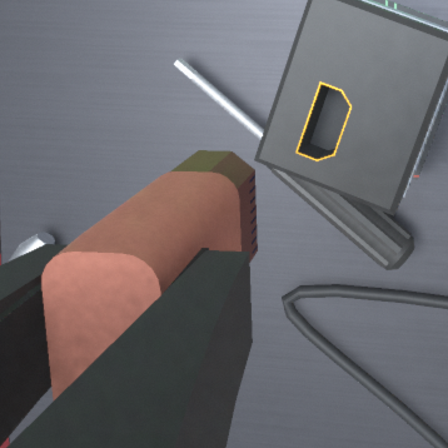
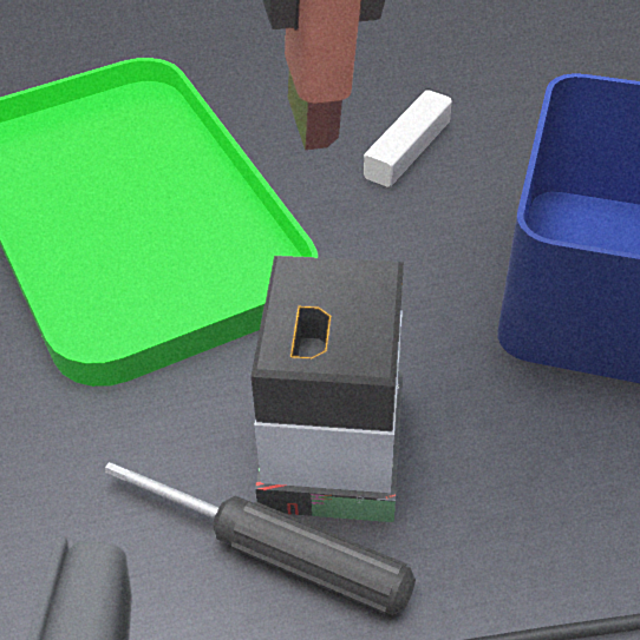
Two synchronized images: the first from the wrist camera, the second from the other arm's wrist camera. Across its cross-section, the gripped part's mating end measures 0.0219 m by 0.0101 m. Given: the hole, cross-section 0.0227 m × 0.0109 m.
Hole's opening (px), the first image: (325, 124)
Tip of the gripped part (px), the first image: (229, 209)
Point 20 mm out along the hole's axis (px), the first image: (309, 134)
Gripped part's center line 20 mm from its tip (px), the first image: (189, 254)
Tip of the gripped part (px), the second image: (314, 122)
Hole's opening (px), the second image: (311, 332)
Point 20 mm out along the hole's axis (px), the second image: (309, 291)
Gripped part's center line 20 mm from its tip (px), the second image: (318, 61)
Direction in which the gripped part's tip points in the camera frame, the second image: [-0.05, 0.61, 0.79]
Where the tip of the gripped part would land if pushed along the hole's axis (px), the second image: (320, 336)
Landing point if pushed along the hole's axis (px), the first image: (333, 133)
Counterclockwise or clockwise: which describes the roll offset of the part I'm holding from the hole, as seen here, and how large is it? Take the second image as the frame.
Counterclockwise, 19°.
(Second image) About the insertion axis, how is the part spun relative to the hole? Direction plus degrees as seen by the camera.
CCW 19°
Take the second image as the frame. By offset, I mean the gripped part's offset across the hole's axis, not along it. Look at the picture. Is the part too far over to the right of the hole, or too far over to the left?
right
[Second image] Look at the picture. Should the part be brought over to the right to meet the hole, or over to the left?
left
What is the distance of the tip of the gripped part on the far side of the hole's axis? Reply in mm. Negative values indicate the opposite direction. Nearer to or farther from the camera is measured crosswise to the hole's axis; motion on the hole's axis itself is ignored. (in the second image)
-2.3
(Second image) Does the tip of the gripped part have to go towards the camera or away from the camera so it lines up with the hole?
Away
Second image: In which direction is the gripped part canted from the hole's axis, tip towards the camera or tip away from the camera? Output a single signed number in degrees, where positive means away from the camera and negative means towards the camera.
4
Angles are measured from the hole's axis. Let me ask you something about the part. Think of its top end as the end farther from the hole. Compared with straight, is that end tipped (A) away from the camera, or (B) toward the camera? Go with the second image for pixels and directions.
B
